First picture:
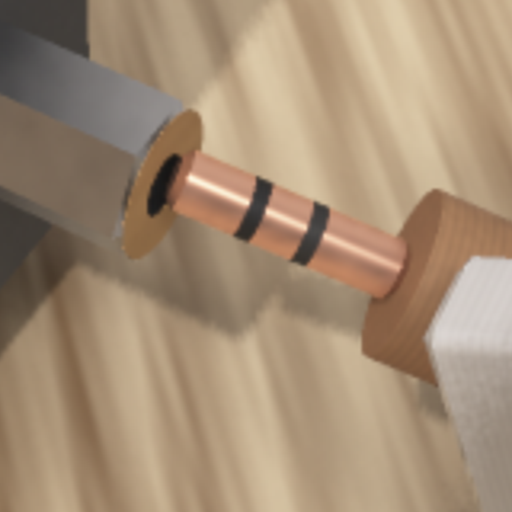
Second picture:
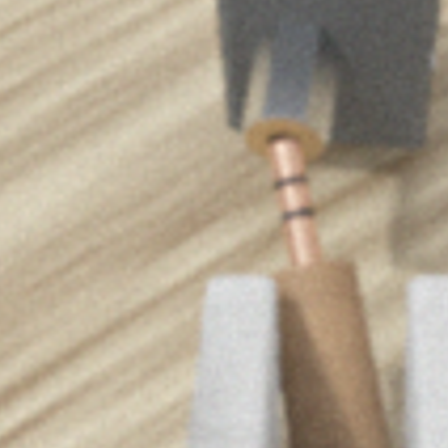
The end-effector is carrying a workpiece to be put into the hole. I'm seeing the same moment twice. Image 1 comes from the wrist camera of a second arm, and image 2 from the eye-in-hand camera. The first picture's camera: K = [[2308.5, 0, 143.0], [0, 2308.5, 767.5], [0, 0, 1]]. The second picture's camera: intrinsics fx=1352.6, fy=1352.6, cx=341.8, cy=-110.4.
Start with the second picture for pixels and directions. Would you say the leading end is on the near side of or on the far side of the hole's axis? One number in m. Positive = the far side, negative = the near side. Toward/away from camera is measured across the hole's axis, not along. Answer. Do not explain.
-0.0010
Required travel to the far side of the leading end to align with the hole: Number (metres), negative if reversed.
0.0010
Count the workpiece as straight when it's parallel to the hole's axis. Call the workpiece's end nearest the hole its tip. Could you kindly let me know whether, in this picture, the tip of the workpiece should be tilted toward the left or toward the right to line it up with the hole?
The tip should be tilted toward the right.
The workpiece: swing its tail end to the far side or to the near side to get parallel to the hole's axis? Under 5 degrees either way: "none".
near side
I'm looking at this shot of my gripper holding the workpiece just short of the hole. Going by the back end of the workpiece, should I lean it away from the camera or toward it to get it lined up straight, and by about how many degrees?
Toward the camera, 18°
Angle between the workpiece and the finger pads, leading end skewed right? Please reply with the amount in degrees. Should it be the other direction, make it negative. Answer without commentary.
-12
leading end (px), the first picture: x=174, y=175
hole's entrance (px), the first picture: x=162, y=185
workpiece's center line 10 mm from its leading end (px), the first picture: x=337, y=245
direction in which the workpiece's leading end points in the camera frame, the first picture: [-0.92, -0.34, -0.20]
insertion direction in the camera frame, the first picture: [-0.86, -0.45, 0.24]
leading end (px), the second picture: x=283, y=141
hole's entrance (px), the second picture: x=284, y=141
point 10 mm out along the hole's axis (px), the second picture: x=270, y=222
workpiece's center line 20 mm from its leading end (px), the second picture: x=319, y=330
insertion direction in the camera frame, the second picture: [0.11, -0.71, 0.69]
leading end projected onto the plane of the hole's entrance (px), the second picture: x=284, y=136
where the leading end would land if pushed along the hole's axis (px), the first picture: x=163, y=171
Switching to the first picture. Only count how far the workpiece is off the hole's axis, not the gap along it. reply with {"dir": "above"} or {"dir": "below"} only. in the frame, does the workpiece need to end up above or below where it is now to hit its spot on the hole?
{"dir": "below"}
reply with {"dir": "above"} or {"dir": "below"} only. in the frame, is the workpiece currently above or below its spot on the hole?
{"dir": "above"}
